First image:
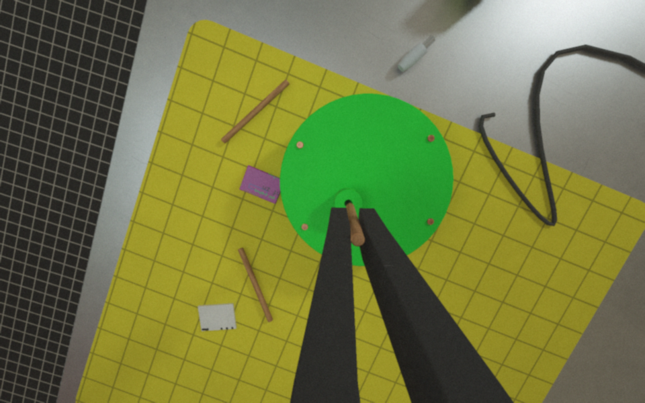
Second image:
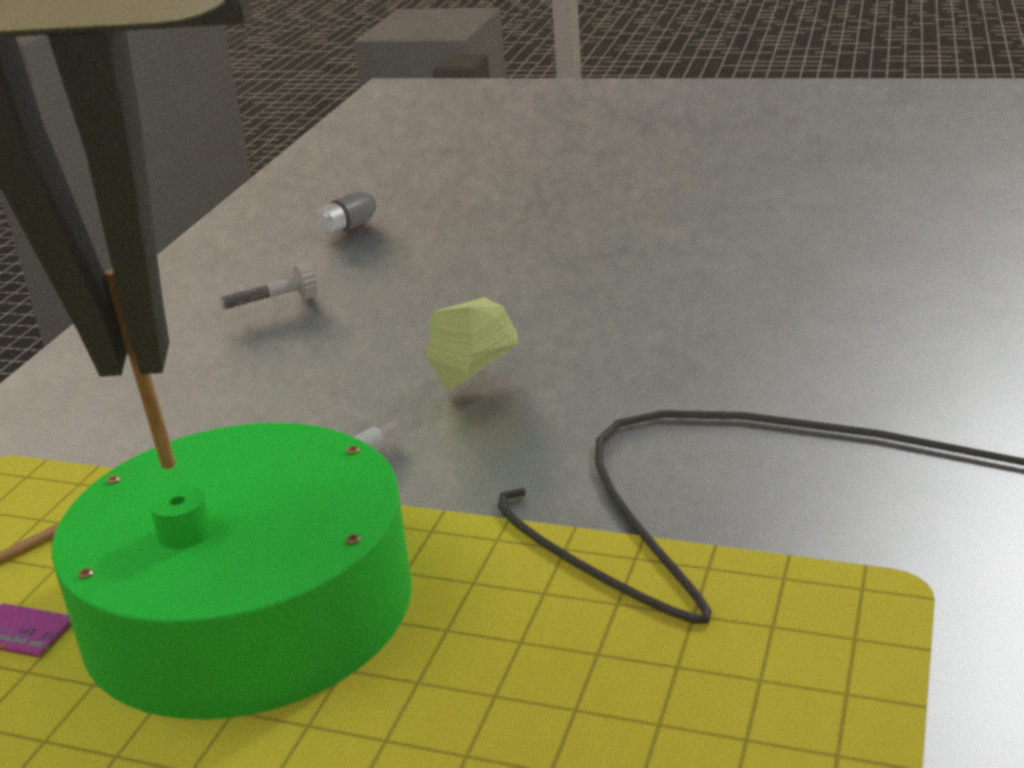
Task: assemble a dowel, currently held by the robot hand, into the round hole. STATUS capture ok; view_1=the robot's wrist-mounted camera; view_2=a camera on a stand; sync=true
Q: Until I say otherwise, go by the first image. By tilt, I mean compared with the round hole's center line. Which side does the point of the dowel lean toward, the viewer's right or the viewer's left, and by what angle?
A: The viewer's right, 2°
